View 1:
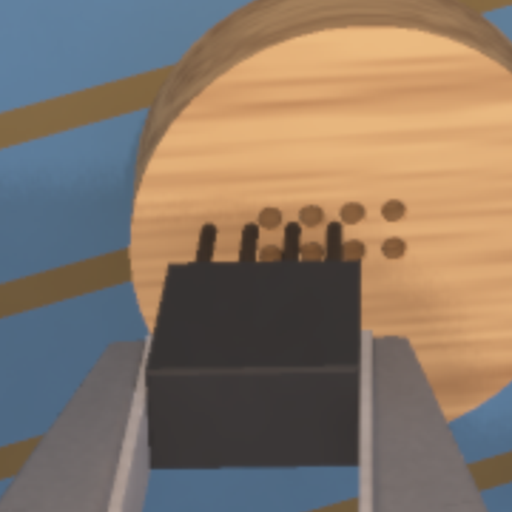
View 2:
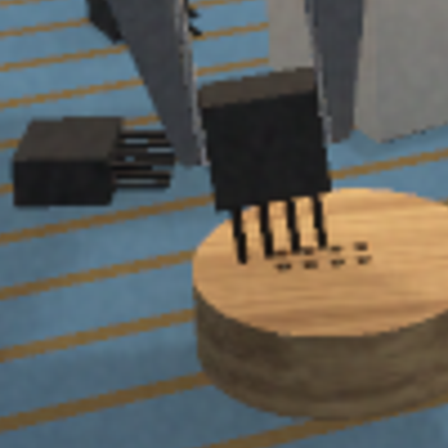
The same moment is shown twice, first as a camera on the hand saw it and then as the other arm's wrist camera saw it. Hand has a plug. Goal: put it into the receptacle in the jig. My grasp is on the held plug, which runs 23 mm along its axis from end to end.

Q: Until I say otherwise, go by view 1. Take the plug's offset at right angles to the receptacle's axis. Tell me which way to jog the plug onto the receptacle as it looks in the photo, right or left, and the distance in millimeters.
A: Right, 5 millimeters
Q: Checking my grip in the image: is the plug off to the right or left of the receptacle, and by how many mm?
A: Left, 5 mm
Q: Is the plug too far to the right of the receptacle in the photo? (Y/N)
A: N
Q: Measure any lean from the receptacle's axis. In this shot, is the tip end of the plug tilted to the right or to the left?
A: It's tilted to the right.
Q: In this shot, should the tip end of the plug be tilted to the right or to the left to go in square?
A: It should be tilted to the left.
